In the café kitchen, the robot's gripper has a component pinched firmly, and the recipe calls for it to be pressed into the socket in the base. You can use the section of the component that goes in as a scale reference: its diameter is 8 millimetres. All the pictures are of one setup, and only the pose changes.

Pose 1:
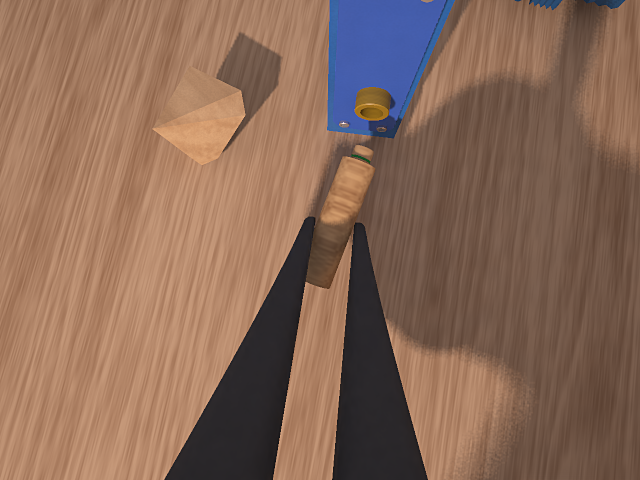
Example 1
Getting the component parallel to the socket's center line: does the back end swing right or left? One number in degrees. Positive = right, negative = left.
14.6
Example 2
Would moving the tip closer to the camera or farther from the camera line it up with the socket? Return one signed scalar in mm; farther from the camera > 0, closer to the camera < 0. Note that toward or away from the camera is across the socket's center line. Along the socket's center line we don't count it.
-1.7
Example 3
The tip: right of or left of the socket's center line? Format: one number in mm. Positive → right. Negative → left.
-1.1

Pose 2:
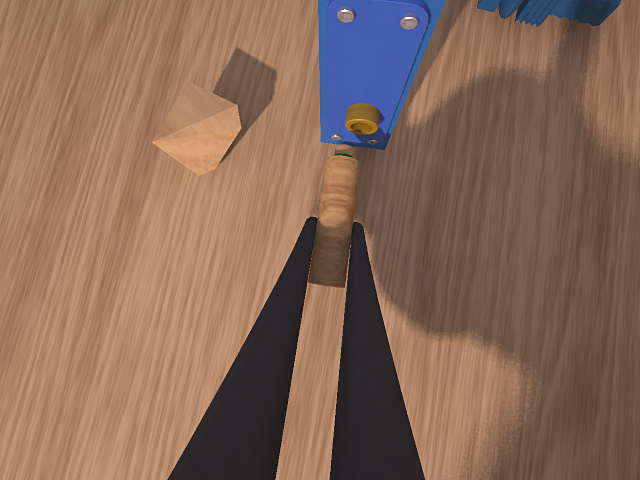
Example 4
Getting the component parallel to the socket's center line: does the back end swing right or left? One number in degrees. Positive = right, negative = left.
0.4
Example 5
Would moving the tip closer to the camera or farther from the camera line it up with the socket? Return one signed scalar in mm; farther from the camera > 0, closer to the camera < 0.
-0.4
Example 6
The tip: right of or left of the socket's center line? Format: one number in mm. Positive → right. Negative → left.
-5.7

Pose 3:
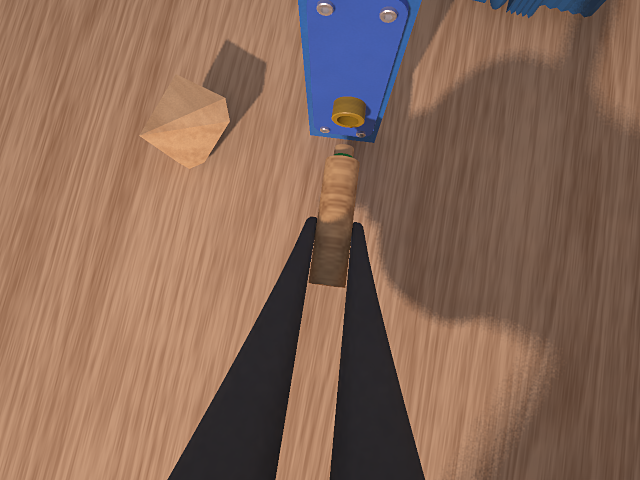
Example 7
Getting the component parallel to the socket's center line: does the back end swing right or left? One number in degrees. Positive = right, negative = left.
0.0
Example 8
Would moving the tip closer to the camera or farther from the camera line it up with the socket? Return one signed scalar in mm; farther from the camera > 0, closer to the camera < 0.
0.0
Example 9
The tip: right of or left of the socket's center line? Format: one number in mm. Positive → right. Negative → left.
0.0

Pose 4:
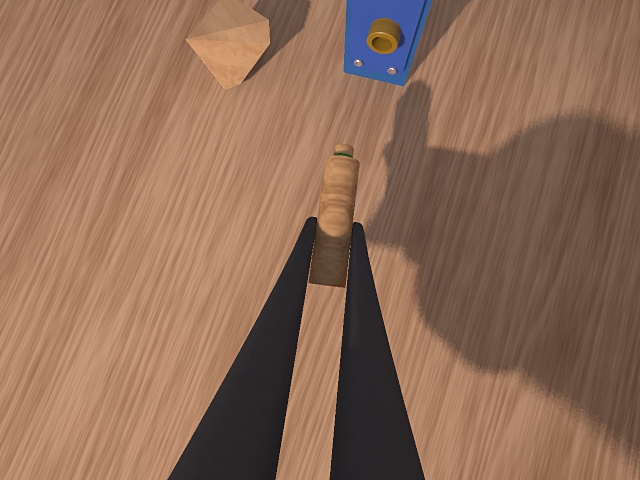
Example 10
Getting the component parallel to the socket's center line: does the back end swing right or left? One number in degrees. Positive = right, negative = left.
-8.0
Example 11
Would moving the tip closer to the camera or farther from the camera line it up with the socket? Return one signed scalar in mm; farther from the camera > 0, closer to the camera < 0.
2.3
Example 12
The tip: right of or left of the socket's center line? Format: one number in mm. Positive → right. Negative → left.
-3.5

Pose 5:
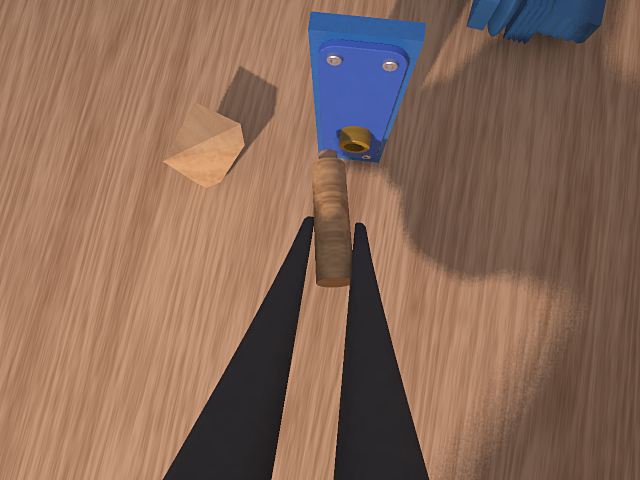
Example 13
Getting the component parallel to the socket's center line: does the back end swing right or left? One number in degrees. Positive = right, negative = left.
-9.9
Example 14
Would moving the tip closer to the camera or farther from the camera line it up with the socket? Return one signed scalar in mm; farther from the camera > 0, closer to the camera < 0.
7.7
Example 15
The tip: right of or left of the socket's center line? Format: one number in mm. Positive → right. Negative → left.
-11.1

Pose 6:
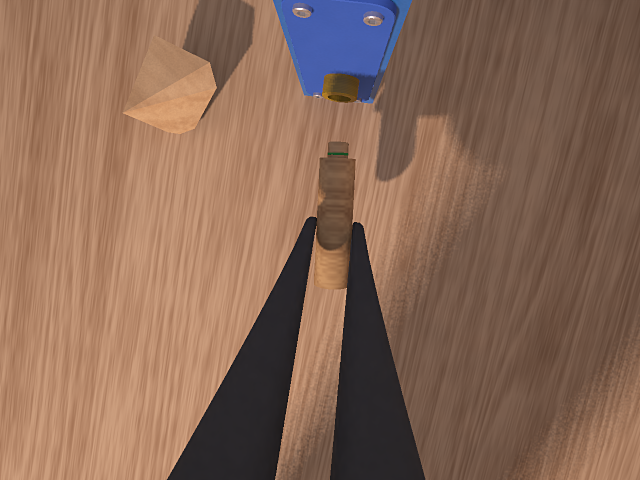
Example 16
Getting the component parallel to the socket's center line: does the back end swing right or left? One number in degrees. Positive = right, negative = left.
-4.9
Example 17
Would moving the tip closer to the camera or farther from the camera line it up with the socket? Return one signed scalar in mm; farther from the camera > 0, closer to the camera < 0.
2.3
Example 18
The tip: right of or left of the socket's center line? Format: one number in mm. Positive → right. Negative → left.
2.0

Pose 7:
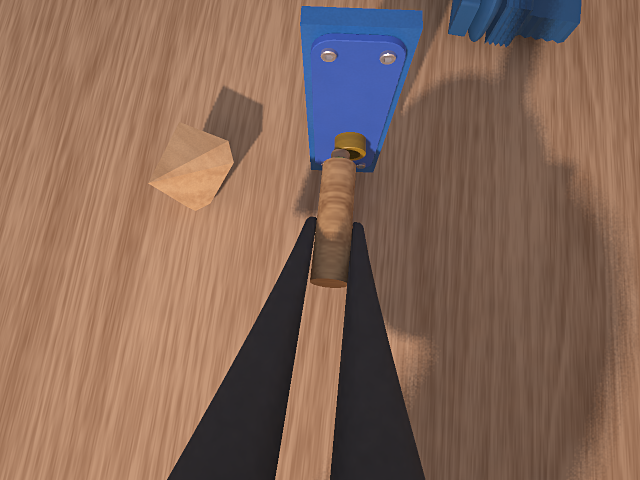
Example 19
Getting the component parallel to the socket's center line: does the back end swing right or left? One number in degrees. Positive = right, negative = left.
2.3
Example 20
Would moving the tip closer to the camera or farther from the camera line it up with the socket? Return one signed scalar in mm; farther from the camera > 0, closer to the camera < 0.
2.2
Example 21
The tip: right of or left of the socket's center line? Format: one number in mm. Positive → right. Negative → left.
-4.0

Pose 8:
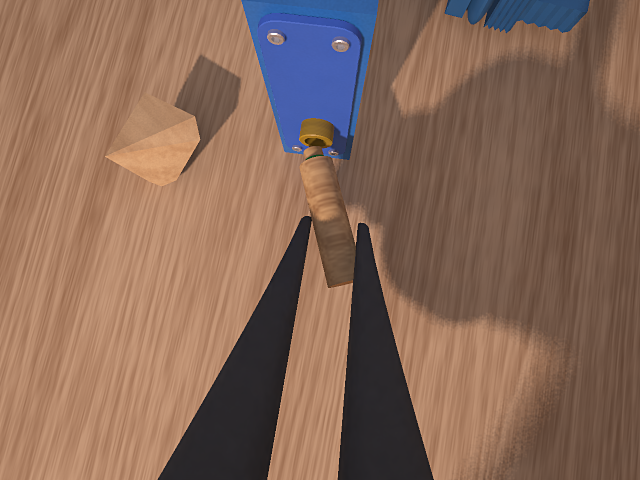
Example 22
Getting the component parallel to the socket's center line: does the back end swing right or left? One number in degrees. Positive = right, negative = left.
-20.6
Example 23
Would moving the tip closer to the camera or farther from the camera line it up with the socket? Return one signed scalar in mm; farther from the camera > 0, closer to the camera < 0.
-3.7
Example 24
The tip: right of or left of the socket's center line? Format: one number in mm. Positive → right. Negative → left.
-0.8
